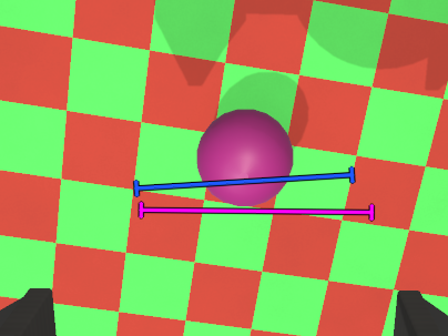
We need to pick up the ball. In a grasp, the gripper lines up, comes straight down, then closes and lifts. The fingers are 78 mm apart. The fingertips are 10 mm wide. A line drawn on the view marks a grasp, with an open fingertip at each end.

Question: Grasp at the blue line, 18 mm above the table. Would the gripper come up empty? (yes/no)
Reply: no
